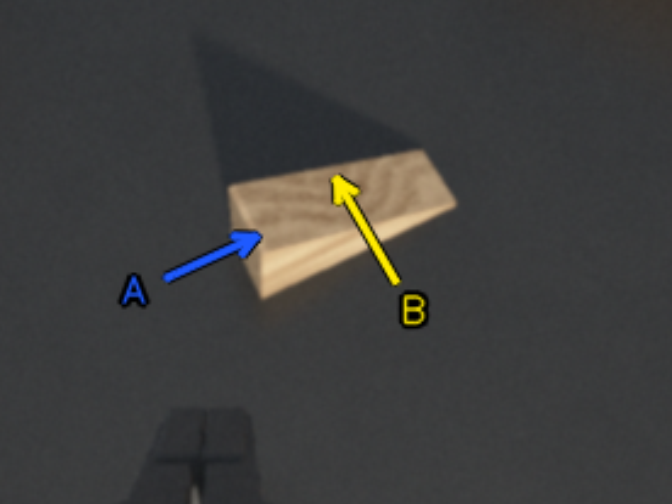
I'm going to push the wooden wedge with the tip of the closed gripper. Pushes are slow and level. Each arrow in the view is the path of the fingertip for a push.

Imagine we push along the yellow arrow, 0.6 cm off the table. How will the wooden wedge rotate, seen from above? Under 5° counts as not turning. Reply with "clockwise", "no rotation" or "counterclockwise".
counterclockwise
